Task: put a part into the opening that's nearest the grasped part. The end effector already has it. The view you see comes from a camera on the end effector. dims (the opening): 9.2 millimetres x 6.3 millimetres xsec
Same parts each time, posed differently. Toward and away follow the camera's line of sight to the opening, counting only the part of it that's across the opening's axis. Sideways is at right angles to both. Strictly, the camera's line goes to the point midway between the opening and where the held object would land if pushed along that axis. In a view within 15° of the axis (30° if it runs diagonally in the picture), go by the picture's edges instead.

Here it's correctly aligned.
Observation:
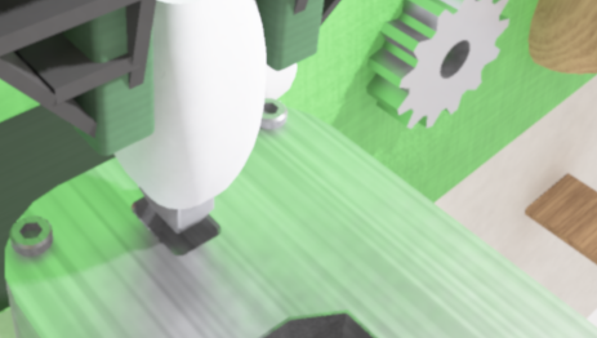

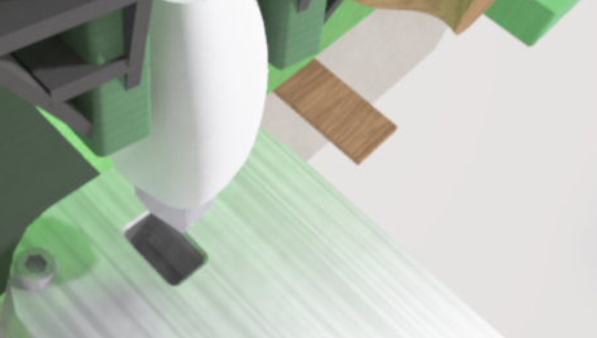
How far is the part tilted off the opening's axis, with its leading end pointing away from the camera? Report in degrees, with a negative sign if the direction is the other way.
-3.5

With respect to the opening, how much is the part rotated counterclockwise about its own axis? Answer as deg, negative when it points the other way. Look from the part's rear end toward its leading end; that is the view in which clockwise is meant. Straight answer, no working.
2.8

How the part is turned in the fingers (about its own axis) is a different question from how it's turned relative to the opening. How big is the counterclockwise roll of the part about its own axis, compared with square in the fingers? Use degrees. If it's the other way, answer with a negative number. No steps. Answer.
13.0

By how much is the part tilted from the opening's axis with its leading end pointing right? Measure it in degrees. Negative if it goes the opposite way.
15.9

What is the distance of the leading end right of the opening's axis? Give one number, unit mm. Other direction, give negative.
-0.5

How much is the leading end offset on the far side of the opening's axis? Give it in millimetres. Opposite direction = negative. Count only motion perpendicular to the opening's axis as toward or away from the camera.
-1.4
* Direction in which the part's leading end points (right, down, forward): [0.01, 0.82, 0.58]

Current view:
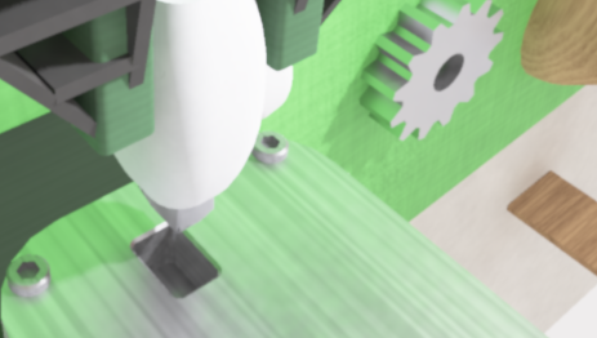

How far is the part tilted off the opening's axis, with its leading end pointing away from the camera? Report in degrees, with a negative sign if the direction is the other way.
-0.6

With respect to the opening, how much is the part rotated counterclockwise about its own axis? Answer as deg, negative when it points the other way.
-0.1

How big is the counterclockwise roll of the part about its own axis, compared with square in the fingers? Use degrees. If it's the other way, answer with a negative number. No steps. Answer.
0.0

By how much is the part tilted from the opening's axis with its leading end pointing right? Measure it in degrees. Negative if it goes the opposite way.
1.3

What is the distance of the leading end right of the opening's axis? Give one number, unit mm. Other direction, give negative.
-0.1

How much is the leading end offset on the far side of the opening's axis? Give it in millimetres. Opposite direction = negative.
3.8
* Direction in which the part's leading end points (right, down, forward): [0.01, 0.82, 0.58]

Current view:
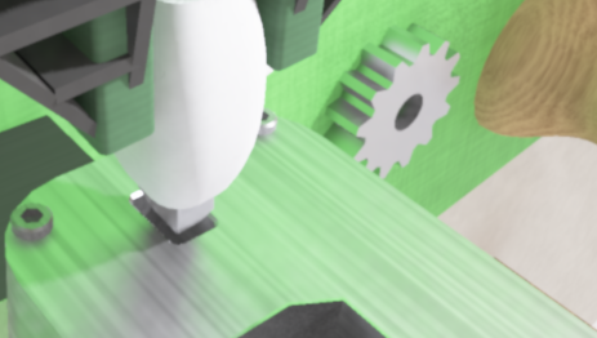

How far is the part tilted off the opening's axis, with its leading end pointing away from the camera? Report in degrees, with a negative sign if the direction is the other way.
5.2

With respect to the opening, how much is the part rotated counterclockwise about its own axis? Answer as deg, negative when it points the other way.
-1.9

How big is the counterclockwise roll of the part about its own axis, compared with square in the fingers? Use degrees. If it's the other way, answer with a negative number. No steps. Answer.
0.0

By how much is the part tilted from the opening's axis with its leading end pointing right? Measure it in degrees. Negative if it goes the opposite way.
4.0

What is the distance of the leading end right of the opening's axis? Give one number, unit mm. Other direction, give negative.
0.3

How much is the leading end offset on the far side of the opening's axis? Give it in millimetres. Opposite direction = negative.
-1.8
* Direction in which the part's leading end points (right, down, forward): [0.01, 0.82, 0.58]

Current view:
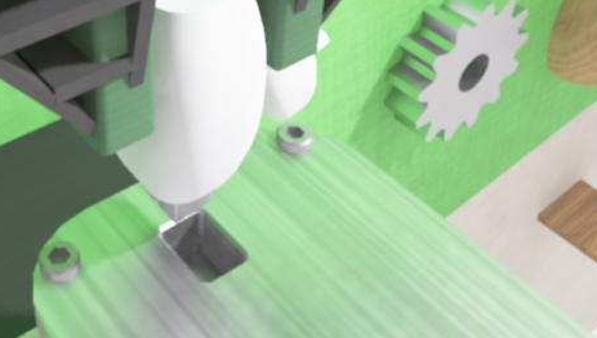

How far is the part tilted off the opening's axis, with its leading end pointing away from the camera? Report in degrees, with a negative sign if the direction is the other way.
4.3

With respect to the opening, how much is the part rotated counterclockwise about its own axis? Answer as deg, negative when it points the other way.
0.8

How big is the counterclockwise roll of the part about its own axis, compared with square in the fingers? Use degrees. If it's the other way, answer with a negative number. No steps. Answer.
0.1

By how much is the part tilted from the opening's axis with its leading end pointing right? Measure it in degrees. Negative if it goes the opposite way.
-1.0

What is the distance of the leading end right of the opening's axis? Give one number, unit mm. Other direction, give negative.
-3.5

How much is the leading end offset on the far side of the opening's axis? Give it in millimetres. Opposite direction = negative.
3.0
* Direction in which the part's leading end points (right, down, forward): [0.00, 0.77, 0.64]

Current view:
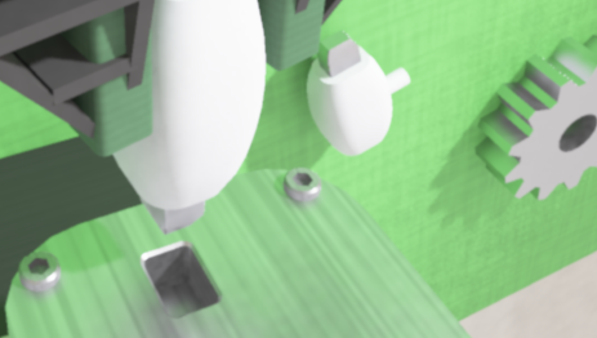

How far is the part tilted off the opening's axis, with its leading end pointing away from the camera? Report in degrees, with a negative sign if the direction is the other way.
-0.9

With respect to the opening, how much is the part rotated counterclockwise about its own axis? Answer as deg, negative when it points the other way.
5.3

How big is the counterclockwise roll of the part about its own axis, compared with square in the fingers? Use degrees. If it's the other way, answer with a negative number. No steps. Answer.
-7.5

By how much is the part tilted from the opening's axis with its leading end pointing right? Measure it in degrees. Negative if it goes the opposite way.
-2.9

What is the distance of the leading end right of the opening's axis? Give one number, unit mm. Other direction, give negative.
-1.6

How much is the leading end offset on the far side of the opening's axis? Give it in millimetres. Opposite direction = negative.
3.1
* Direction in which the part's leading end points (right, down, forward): [-0.04, 0.82, 0.57]
